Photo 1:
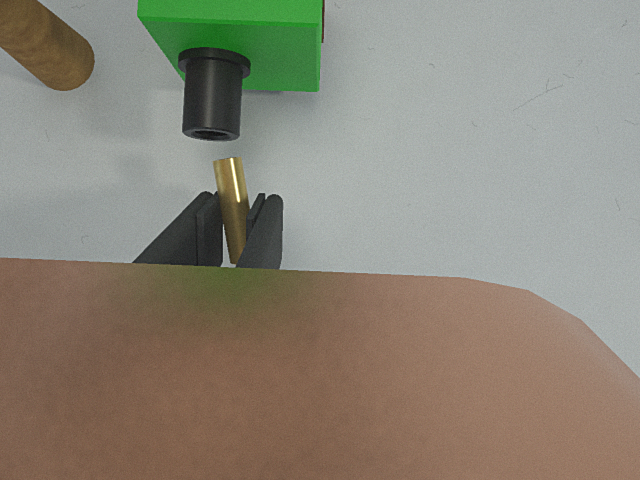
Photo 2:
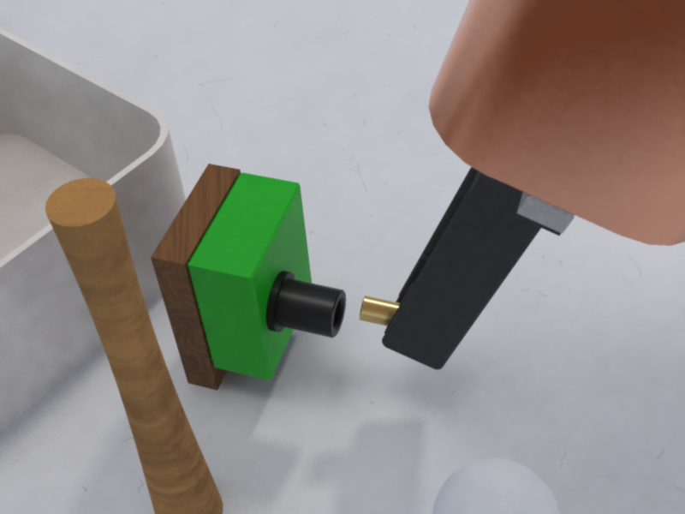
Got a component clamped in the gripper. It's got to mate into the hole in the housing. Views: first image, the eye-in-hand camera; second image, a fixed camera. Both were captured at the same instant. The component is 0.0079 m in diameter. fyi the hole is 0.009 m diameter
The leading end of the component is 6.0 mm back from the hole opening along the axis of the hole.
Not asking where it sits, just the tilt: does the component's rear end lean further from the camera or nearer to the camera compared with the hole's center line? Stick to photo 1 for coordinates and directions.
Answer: further
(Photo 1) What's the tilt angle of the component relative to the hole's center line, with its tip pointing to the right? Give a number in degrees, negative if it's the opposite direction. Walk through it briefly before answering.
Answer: Tip at (226, 158)
20 mm back along its center line: (239, 232)
If it were straight, that would be at (223, 233)
The difference has a component of 16.8 px to the right
At about 3.77 px/mm, that's 16.8 / 3.77 = 4.5 mm
Its rear end leans asin(4.5 / 20) = 13° that way, so its tip points to the left
Answer: -13
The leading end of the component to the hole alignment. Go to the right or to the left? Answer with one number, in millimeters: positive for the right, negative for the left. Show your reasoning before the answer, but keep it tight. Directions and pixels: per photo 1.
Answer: Tip at (226, 158), hole at (210, 135)
Gap along the axis ≈ 6.0 mm
Pushed straight in, it lands at (228, 136)
Its miss has a component of 17.1 px to the right
Scale that way ≈ 3.82 px/mm
Offset = 17.1 / 3.82 = 4.5 mm
Answer: -4.5
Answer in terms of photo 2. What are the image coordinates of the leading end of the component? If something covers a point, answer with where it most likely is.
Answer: (361, 307)
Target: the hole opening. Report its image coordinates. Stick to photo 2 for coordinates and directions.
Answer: (338, 314)
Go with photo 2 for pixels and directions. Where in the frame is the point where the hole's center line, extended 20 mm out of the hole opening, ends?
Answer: (401, 327)
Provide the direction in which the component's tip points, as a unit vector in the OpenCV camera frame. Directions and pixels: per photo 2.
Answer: [-0.97, -0.22, -0.05]
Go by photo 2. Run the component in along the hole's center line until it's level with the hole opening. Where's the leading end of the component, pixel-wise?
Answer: (343, 303)
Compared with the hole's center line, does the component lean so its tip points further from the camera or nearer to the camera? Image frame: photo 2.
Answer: nearer
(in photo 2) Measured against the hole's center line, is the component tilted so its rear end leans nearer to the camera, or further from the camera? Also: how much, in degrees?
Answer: further, 18 degrees
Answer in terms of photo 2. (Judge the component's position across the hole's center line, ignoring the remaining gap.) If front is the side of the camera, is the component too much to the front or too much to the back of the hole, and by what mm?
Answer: Too much to the back, 2.9 mm.
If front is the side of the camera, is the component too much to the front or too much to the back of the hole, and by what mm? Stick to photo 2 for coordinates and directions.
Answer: Too much to the back, 2.9 mm.
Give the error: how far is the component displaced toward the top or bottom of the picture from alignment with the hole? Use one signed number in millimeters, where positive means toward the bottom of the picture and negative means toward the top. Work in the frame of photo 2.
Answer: -3.4 mm
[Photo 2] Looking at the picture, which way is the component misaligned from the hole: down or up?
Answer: Up
